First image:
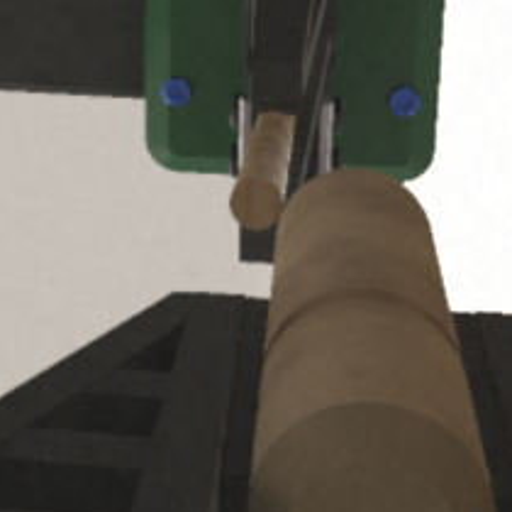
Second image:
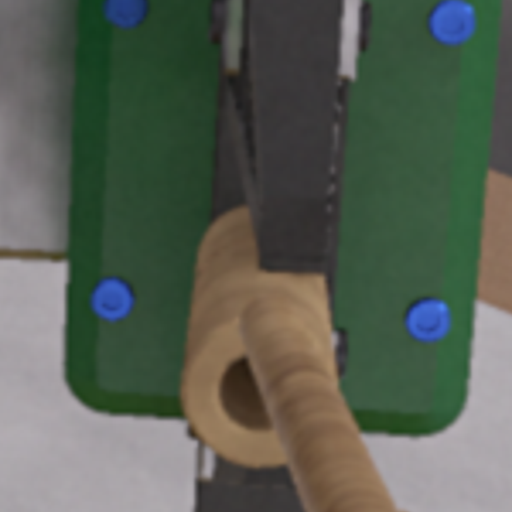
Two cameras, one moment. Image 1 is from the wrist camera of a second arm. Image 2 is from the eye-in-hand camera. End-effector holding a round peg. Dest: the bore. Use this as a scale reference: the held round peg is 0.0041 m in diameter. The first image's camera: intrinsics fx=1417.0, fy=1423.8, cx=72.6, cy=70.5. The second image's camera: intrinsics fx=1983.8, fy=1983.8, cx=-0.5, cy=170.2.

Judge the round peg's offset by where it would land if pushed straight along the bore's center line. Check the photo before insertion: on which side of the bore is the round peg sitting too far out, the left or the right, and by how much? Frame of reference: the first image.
The left, 7.4 mm

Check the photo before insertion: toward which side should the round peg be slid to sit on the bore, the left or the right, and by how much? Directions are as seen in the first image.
The right, 7.4 mm

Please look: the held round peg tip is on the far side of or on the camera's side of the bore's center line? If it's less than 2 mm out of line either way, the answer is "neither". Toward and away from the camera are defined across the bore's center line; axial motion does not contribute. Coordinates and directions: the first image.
neither

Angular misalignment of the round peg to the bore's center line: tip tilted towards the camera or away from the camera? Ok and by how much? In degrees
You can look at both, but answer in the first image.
Towards, 7°

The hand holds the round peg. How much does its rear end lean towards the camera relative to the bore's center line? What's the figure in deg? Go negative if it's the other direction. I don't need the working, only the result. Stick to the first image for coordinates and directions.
-7
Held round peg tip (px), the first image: [256, 203]
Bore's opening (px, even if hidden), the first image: [354, 241]
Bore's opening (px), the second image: [259, 394]
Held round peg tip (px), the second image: [269, 324]
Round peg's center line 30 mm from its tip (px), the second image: [340, 486]
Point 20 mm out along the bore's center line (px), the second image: [259, 493]
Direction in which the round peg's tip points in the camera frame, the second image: [0.01, -0.20, 0.98]
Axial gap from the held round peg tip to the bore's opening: 8.3 mm
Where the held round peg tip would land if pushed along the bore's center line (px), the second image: [269, 293]
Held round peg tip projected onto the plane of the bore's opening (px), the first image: [250, 237]

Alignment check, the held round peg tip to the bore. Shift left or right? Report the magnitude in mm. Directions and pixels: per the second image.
Left, 0.7 mm

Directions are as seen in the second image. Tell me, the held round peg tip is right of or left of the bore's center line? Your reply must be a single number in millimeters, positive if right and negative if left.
0.7

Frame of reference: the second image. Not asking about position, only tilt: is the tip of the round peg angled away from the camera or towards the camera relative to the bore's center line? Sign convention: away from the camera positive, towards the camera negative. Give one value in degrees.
-1
